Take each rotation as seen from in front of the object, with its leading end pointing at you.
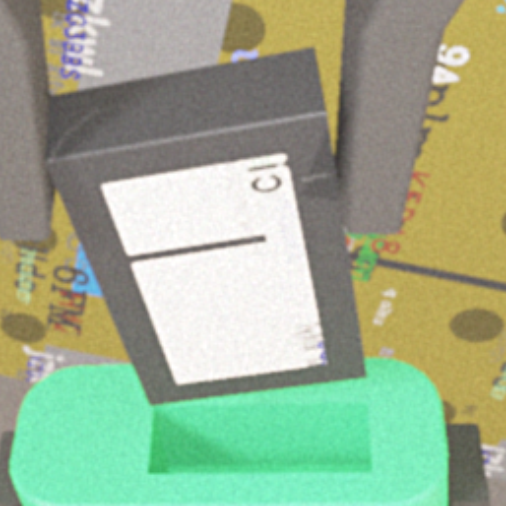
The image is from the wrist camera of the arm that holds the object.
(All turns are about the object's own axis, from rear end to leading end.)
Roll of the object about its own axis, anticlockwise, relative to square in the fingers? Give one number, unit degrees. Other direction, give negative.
-3

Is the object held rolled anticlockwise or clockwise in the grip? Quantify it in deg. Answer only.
clockwise, 3°
